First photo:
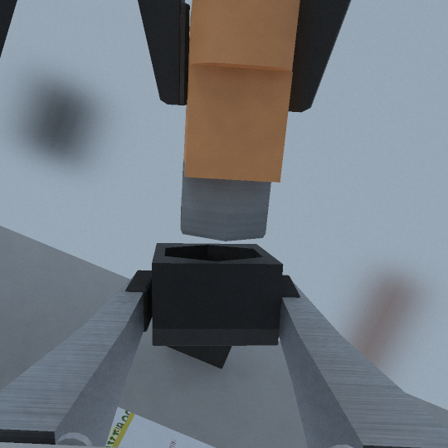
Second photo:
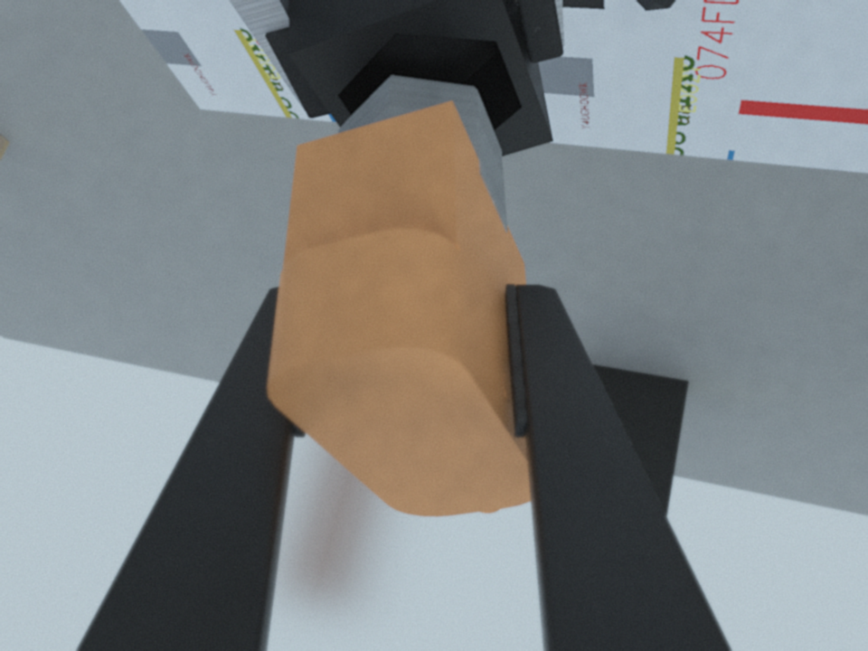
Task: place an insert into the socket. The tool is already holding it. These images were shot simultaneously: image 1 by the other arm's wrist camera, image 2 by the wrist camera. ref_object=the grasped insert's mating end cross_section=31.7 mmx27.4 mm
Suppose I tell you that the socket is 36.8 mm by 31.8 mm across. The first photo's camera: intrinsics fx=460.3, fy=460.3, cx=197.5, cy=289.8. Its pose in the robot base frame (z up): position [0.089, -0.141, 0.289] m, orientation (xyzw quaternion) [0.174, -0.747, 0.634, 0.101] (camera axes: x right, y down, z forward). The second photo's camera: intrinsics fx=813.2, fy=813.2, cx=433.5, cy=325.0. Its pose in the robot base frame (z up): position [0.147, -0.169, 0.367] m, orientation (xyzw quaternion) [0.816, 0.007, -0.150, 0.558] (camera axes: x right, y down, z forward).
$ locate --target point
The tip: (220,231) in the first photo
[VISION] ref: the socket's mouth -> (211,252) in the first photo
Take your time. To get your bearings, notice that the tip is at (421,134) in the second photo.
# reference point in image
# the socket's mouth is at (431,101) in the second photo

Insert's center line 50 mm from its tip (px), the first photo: (233,68)
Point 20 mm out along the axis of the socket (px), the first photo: (213,192)
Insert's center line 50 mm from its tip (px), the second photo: (421,356)
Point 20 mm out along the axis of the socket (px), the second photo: (440,182)
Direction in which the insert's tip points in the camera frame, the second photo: [-0.01, -0.84, 0.55]
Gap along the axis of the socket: 7.1 mm
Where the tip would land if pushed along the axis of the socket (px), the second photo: (418,106)
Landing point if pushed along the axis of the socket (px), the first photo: (220,252)

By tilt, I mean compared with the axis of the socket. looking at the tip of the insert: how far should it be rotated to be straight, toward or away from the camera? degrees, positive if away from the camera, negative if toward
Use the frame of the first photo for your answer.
-5°

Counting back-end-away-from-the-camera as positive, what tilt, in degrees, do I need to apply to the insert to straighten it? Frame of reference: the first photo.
5 degrees

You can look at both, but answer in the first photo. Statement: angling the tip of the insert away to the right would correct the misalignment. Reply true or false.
true

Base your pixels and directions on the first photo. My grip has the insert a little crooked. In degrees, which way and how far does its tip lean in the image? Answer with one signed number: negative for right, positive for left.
3°

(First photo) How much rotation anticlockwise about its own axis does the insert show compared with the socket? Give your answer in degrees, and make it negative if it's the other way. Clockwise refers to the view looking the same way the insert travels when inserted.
-1

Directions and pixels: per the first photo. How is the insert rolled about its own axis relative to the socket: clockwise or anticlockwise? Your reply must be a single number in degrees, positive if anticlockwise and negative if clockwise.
-1
